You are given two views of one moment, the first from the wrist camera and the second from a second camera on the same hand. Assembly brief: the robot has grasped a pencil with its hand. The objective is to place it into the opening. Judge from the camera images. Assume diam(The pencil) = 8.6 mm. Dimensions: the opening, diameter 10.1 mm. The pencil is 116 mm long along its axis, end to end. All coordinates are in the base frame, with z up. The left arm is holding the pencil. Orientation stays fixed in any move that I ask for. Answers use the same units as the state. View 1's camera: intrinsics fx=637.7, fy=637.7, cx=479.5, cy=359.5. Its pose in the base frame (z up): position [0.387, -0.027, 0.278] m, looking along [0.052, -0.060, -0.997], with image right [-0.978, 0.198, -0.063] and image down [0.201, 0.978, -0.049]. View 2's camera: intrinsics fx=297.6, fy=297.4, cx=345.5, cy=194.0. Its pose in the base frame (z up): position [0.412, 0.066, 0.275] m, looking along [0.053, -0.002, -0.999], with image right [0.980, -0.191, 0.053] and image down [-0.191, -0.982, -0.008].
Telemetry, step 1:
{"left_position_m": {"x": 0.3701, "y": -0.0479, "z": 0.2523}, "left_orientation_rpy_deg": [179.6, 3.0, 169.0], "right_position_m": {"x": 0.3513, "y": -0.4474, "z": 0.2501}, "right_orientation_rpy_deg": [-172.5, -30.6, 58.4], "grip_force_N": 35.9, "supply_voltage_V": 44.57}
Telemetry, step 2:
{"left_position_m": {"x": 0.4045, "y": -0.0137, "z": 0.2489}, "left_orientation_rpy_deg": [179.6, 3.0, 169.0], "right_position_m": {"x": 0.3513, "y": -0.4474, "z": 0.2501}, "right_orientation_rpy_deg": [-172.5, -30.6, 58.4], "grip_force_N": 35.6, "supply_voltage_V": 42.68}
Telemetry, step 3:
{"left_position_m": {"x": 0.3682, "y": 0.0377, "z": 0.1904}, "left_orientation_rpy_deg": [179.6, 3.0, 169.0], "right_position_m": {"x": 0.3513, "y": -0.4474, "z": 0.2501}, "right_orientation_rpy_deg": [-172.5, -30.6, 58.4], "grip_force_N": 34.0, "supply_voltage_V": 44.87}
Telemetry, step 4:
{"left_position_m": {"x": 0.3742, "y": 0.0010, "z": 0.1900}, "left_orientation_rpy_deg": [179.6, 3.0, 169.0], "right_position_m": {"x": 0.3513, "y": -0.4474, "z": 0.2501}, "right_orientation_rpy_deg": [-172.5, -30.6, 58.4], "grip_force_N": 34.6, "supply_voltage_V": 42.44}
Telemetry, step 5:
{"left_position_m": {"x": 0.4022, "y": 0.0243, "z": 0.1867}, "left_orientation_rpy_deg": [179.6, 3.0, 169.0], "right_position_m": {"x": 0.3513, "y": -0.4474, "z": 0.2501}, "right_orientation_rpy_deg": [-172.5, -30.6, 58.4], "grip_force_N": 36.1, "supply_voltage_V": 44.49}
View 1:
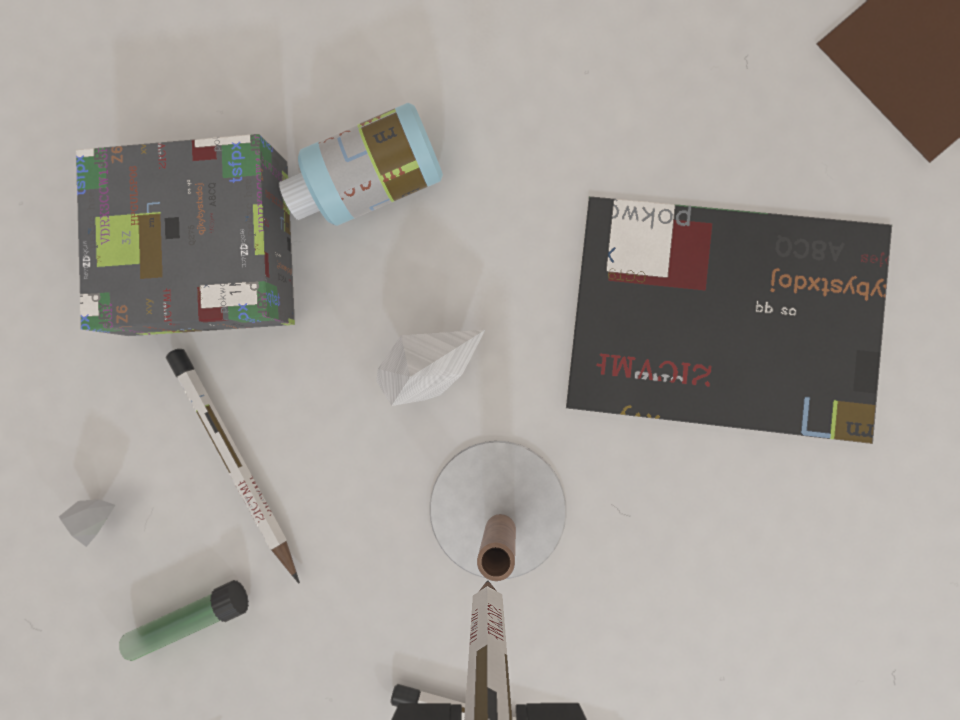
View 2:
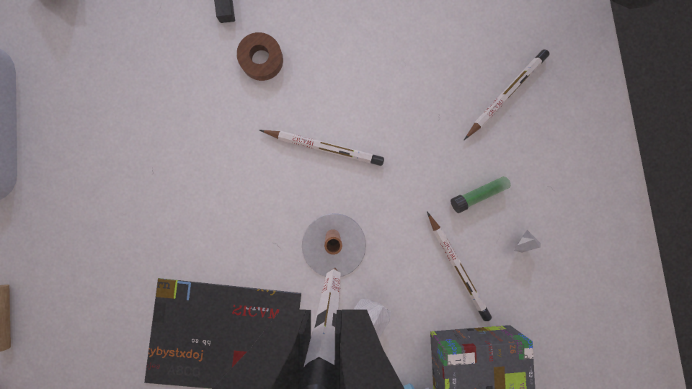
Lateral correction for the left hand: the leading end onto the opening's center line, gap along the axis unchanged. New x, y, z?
{"x": 0.4028, "y": 0.0304, "z": 0.1867}
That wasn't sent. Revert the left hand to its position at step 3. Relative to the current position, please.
{"x": -0.0340, "y": 0.0134, "z": 0.0037}
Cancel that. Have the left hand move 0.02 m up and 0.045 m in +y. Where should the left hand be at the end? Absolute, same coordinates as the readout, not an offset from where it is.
{"x": 0.4022, "y": 0.0693, "z": 0.2067}
